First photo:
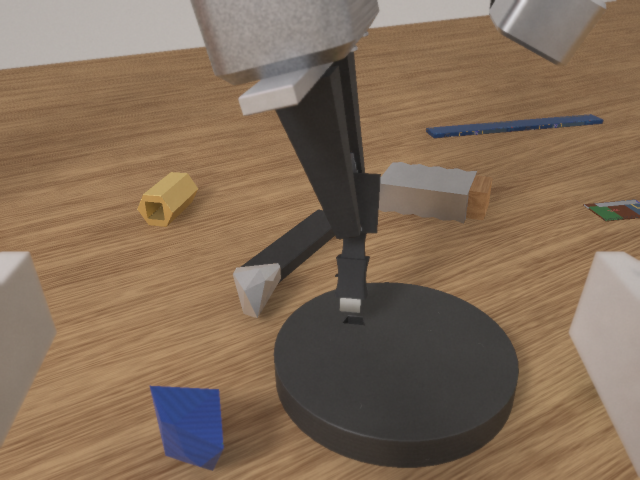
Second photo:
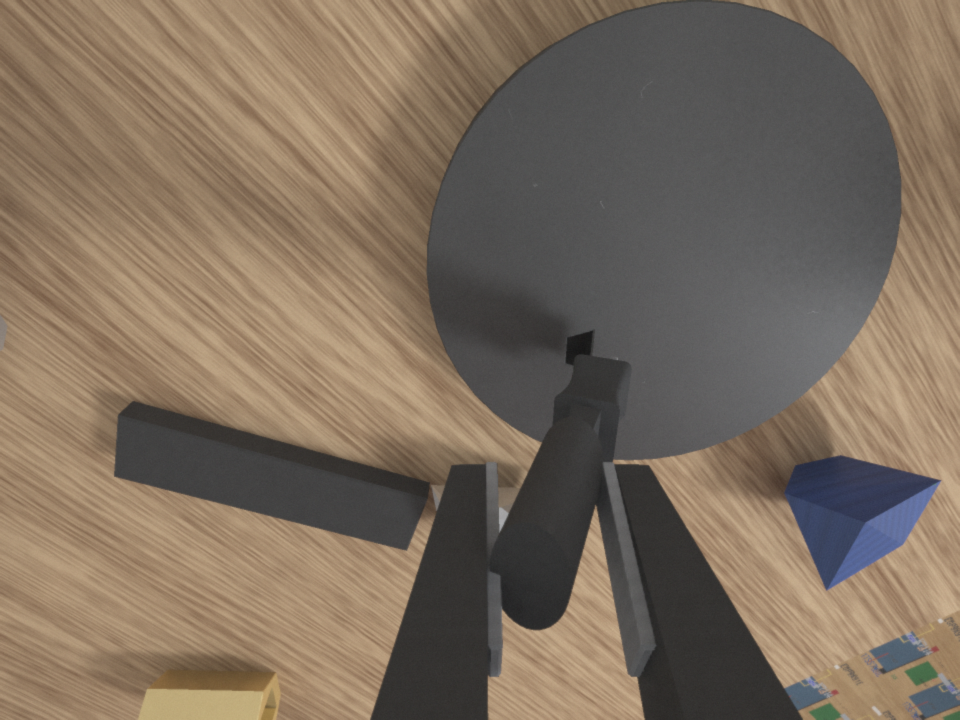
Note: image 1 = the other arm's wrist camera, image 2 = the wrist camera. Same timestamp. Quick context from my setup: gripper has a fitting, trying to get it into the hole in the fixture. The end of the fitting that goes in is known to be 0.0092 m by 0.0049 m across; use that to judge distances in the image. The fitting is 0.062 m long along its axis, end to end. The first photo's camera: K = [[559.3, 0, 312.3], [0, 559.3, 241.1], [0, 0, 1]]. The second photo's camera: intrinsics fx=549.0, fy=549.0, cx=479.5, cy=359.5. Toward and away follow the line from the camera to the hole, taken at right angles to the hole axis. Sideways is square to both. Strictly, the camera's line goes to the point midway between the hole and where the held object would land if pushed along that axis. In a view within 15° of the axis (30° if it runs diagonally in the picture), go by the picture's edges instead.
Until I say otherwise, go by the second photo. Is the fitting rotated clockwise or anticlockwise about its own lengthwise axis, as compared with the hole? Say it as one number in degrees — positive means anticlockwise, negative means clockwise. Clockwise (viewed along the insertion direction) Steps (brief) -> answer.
Across its tip, its midline runs from (594, 370) to (616, 374)
Matched to the hole, that would run from (594, 370) to (616, 374)
So it's rolled about 0°
Answer: 0
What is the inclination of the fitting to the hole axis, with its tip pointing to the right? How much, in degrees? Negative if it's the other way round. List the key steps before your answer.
Tip at (605, 372)
50 mm back along its center line: (551, 518)
If it were straight, that would be at (674, 532)
The difference has a component of 108.8 px to the left
At about 6.69 px/mm, that's 108.8 / 6.69 = 16.3 mm
Its back end leans asin(16.3 / 50) = 19° that way, so its tip points to the right
Answer: 19
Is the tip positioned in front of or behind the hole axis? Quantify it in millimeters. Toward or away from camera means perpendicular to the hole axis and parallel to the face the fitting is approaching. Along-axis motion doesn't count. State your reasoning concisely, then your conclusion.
The second photo: tip at (605, 372), hole at (578, 351)
The first photo: tip at (350, 310), hole at (354, 319)
Let g be the gap along the axis, d the offset away from the second photo's camera, and s the offset to the right in the second photo
s ≈ 3.9 mm
In the second photo it looks 6.6 mm out along the axis: 0.47 g + 0.88 d - 0.03 s = 6.6
In the first photo it looks 4.1 mm out along the axis: 0.8 g - 0.17 d - 0.57 s = 4.1
Solving: g = 8.6 mm, d = 3.1 mm
Answer: 3.1 mm behind
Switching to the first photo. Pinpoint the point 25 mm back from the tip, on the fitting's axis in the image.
(353, 256)
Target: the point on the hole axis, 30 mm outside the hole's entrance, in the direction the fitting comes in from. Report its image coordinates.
(355, 264)
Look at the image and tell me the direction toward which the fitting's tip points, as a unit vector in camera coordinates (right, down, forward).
[-0.04, 0.99, 0.14]
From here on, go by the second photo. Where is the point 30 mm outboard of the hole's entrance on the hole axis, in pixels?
(603, 419)
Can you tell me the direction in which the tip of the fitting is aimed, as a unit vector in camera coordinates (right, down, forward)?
[0.35, -0.43, 0.83]
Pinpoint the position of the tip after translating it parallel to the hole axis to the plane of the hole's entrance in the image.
(598, 355)
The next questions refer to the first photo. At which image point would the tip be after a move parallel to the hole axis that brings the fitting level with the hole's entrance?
(350, 325)
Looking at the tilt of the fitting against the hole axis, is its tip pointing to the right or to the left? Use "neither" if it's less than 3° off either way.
neither
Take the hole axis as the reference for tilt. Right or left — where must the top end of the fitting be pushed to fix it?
It must be pushed to the left.
